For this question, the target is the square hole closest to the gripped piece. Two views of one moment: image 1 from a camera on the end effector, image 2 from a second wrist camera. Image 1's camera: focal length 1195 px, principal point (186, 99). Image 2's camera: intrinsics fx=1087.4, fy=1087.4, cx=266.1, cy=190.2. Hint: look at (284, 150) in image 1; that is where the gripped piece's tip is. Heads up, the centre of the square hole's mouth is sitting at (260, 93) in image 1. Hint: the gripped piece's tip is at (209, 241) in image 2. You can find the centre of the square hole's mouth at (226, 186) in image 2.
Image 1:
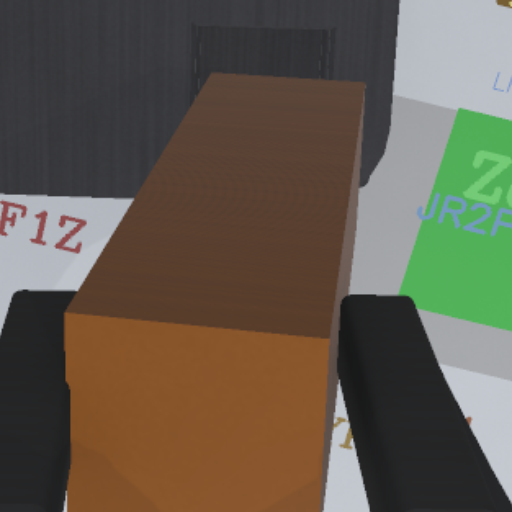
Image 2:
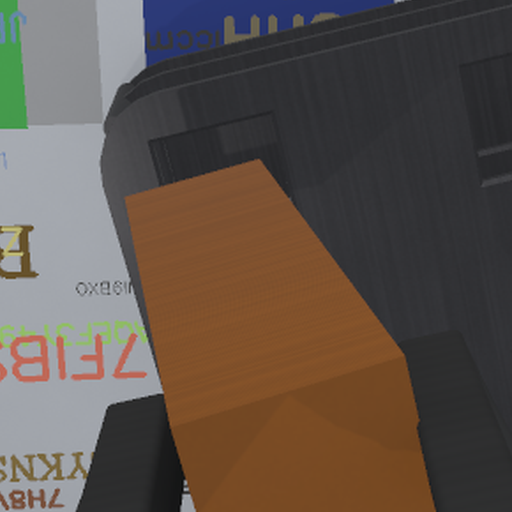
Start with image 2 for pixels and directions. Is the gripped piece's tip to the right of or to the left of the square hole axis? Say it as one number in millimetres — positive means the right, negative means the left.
-4
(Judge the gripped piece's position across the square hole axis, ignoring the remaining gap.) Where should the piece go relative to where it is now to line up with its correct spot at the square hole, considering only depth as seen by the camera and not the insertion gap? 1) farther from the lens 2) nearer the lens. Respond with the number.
2
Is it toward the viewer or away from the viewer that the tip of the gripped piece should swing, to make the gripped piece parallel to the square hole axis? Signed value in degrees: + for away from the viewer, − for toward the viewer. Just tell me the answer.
-1
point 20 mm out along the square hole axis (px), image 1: (261, 125)
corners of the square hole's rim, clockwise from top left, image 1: (196, 27), (330, 31), (323, 157), (193, 153)
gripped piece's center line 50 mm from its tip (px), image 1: (244, 276)
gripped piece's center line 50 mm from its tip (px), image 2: (255, 350)
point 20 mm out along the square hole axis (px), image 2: (227, 215)
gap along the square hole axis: 33 mm
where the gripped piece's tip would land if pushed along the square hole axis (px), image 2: (209, 190)
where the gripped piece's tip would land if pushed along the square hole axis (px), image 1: (279, 93)
